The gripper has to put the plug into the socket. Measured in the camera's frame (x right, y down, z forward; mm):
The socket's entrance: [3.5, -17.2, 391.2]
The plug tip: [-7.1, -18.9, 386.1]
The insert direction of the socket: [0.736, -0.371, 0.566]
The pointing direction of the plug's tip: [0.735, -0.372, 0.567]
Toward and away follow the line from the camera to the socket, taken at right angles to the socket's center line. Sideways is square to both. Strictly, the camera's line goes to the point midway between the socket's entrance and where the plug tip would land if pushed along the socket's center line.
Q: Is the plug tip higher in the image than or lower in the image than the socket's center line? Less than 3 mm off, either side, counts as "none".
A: higher
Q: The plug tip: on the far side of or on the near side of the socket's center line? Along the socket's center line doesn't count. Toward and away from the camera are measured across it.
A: far side
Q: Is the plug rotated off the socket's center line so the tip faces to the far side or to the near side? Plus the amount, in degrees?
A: 0°
